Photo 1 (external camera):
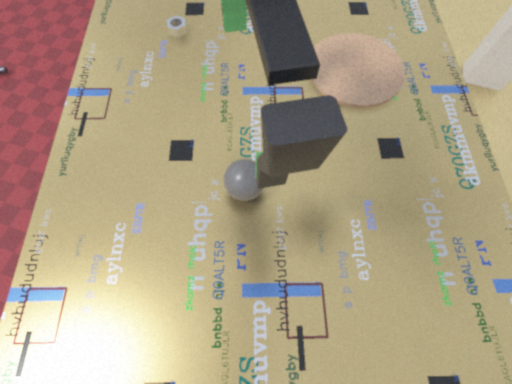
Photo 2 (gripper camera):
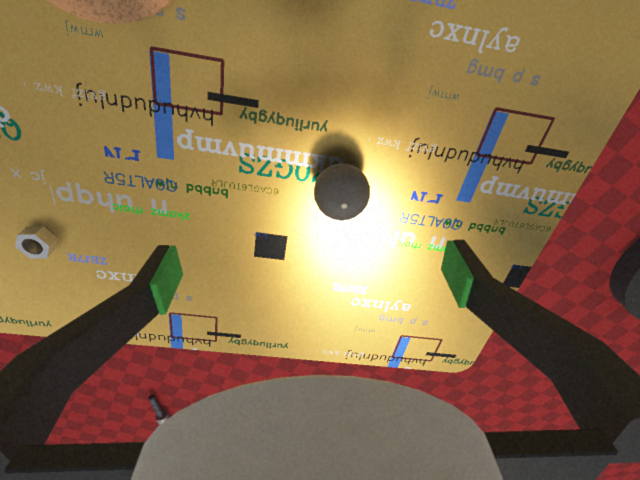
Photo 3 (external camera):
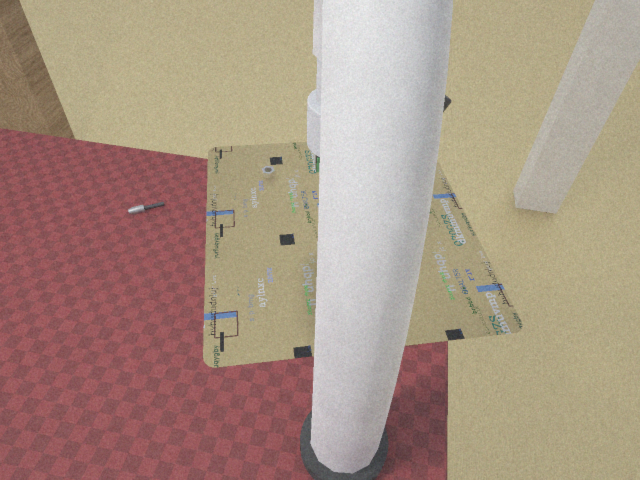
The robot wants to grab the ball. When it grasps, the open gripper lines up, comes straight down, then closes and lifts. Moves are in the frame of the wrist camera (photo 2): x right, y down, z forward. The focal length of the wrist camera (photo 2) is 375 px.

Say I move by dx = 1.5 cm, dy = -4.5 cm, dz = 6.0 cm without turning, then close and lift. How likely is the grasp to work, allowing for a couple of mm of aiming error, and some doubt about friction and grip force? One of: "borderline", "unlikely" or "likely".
borderline
